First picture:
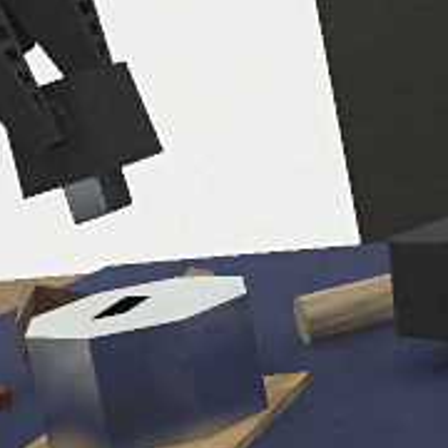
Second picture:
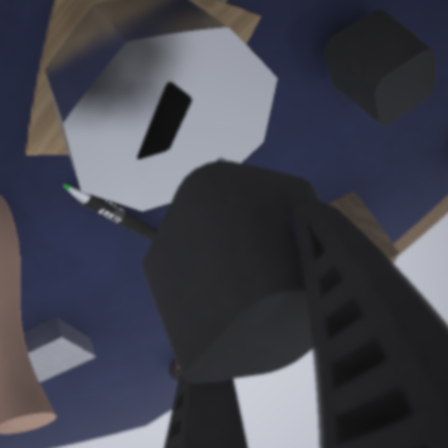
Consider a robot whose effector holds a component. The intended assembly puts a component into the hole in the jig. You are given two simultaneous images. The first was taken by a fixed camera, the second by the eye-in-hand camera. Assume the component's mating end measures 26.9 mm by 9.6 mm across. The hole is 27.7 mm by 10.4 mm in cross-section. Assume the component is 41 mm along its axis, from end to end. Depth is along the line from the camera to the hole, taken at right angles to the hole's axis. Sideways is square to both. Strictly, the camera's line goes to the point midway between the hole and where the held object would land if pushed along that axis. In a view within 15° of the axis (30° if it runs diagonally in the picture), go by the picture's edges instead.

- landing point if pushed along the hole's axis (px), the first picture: (127, 308)
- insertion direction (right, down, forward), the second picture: [-0.36, -0.83, 0.42]
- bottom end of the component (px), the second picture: (212, 199)
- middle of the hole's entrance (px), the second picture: (165, 123)
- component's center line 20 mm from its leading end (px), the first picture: (85, 148)
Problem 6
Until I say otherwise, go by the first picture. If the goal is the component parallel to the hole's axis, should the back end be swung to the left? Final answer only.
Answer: no
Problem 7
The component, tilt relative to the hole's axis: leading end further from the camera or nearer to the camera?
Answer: nearer
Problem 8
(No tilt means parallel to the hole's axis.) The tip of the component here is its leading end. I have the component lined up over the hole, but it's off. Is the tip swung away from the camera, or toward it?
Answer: Toward the camera.
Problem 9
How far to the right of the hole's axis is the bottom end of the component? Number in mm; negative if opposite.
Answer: 1.0
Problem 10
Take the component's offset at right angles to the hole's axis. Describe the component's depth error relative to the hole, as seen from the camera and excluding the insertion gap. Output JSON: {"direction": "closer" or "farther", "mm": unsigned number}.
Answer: {"direction": "closer", "mm": 4.1}
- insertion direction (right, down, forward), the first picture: [0.19, 0.97, 0.13]
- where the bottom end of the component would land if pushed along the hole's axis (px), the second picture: (169, 133)
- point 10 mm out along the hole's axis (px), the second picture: (179, 144)
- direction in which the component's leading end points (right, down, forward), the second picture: [-0.24, -0.82, 0.52]
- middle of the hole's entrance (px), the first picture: (123, 306)
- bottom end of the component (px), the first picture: (107, 213)
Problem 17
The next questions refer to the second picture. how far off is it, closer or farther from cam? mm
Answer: farther, 4.1 mm
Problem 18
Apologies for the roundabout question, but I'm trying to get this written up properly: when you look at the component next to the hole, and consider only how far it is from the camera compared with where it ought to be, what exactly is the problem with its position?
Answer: It's too far from the camera
